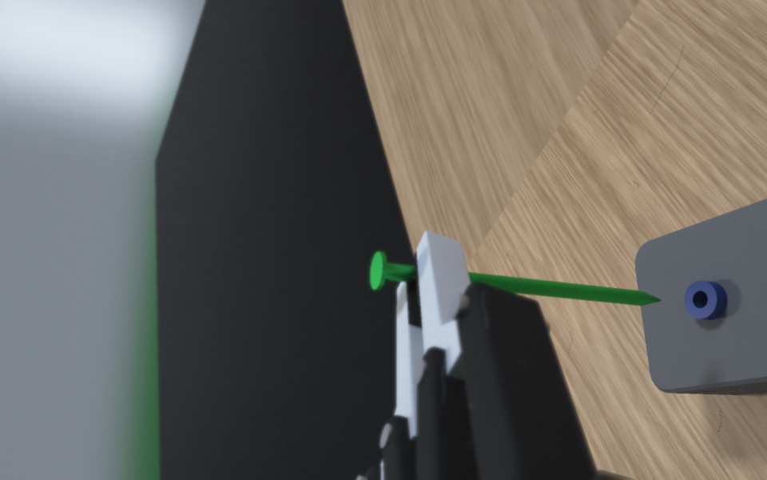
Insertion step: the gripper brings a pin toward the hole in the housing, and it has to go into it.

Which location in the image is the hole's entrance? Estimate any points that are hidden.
(700, 299)

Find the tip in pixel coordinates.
(660, 300)

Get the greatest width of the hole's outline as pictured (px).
18 px

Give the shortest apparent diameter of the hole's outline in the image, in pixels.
15 px

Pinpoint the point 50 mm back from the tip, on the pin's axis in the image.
(488, 282)

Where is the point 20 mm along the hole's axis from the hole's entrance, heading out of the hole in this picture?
(648, 293)

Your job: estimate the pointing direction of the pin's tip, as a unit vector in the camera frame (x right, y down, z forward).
[0.94, 0.11, 0.31]

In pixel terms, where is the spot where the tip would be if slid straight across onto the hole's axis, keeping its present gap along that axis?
(651, 293)

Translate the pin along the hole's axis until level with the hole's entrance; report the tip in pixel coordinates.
(709, 305)

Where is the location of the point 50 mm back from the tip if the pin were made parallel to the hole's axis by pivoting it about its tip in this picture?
(506, 282)

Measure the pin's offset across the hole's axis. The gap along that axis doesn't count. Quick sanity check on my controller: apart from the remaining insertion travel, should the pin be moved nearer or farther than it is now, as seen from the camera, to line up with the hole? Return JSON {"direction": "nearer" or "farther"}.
{"direction": "farther"}

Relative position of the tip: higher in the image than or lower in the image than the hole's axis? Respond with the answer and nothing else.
lower

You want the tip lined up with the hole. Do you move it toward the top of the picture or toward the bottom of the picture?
up

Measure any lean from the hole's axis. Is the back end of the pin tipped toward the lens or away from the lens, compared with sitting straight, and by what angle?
Away from the lens, 9°

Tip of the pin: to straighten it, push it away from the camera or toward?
Away

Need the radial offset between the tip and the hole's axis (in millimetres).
3.4 mm

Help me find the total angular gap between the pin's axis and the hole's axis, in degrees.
9°
